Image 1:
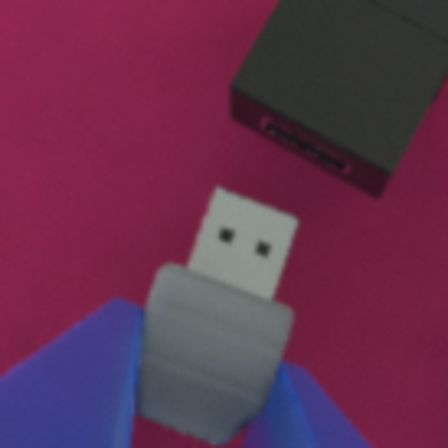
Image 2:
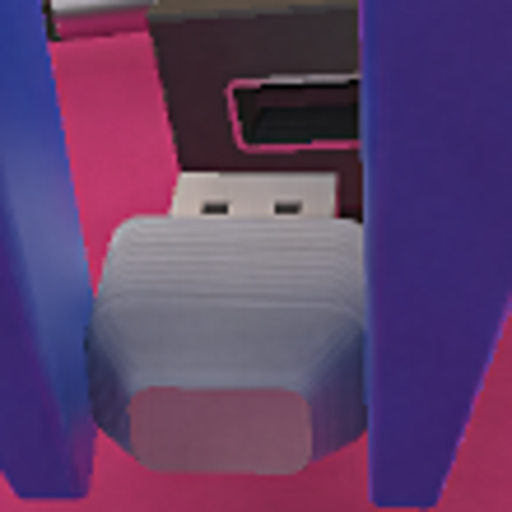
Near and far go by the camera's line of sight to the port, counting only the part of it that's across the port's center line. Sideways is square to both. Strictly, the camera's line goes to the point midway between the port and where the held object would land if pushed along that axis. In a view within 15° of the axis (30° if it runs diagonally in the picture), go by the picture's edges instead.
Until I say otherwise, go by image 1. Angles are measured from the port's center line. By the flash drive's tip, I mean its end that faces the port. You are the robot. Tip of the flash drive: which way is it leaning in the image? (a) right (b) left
b
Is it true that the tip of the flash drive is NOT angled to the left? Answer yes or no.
no
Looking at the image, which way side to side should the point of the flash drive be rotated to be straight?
Right
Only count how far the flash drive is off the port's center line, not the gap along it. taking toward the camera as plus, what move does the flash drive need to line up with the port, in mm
+2 mm
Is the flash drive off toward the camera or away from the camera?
away from the camera
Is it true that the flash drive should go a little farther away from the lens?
No
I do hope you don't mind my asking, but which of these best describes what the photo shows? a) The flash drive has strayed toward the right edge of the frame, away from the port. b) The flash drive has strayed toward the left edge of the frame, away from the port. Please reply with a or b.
b
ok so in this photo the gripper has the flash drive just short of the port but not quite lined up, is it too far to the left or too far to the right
too far to the left
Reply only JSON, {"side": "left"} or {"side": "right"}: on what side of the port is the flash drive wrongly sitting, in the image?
{"side": "left"}
